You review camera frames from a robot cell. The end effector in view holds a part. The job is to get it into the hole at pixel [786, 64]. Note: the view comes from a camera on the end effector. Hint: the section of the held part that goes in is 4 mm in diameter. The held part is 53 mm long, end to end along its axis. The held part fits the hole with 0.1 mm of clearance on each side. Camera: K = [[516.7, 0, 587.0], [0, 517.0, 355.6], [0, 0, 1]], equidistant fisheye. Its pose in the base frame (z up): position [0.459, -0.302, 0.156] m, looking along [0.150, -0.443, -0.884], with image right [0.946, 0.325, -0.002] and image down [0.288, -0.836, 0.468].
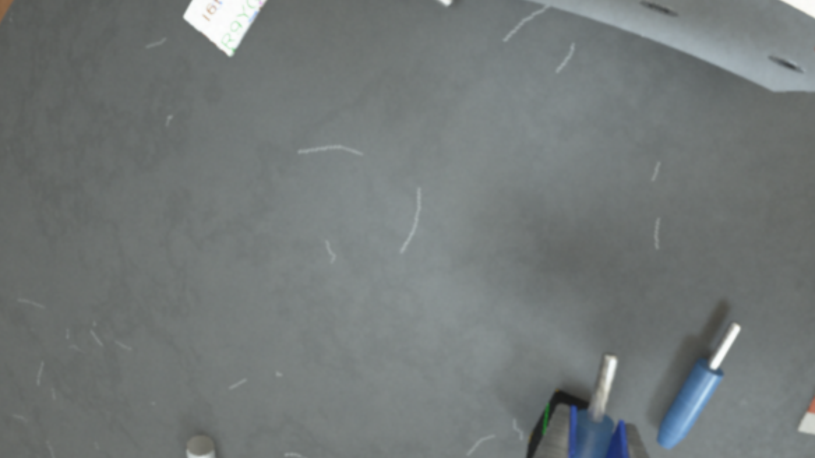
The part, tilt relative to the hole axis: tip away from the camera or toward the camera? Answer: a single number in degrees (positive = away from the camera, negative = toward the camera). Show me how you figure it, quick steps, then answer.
If it were straight, the part would be seen about 115° from end-on
It's seen about 111° from end-on
Its tail end leans 115 - 111 = 4° toward the camera, so its tip points away from the camera
Answer: 4

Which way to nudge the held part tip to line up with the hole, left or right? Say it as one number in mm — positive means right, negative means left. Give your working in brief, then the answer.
Tip at (610, 354), hole at (786, 64)
Gap along the axis ≈ 74.5 mm
Pushed straight in, it lands at (735, 42)
Its miss has a component of 55.1 px left
Scale that way ≈ 5.0 px/mm
Offset = 55.1 / 5.0 = 11.0 mm
Answer: 11.0

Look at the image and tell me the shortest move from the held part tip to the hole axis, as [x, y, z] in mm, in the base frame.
[10.7, 0.0, 2.5]

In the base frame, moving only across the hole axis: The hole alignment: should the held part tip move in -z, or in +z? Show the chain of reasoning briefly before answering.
Move right ≈ 11.0 mm, along [0.97, 0.00, 0.26]
Move away from the camera ≈ 0.4 mm, along [0.26, 0.00, -0.97]
z: 11.0 × 0.26 + 0.4 × -0.97 = 2.5 mm
Answer: +z

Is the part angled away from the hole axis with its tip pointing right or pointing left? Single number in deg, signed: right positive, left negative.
-8

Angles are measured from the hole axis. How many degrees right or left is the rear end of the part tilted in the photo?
8° right.

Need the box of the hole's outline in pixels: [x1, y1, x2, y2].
[776, 59, 796, 68]

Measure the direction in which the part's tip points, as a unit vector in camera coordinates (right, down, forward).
[0.21, -0.90, -0.37]

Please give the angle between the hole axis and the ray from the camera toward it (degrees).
78 degrees

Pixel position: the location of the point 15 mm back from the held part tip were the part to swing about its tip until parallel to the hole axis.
(589, 405)

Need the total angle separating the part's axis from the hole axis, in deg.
9 degrees
